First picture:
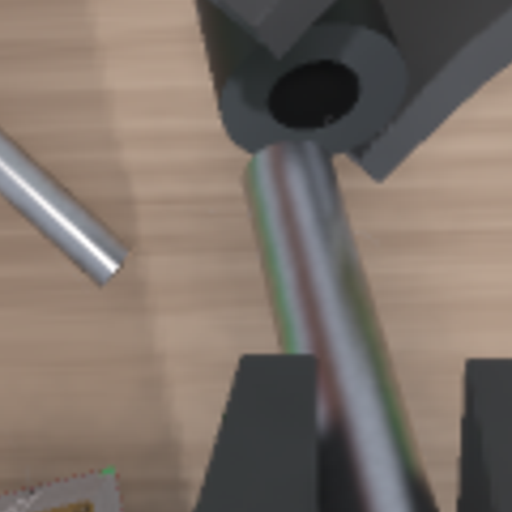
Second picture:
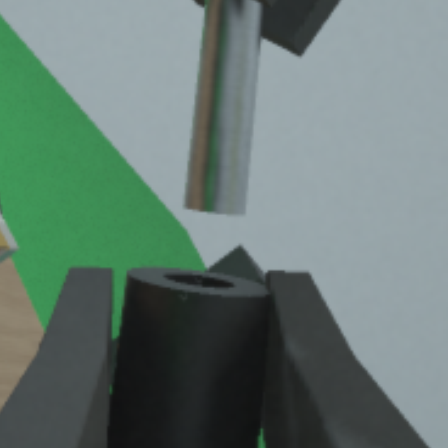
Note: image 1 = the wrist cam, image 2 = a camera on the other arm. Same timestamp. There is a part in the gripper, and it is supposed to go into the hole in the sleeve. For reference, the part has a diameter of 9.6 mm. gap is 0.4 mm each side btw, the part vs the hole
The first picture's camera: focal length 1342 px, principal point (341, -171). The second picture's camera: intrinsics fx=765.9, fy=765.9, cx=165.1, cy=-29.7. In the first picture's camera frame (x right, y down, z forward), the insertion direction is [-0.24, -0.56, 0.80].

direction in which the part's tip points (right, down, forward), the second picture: [-0.12, 0.96, -0.24]
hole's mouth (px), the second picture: (198, 280)
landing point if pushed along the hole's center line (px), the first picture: (269, 106)
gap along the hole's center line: 0.0094 m
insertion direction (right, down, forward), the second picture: [-0.12, 0.96, -0.23]
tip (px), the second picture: (214, 211)
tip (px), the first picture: (287, 173)
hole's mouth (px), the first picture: (314, 95)
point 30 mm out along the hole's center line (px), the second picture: (220, 73)
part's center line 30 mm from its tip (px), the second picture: (233, 19)
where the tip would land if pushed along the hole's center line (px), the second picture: (207, 276)
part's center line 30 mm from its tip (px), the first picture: (358, 441)
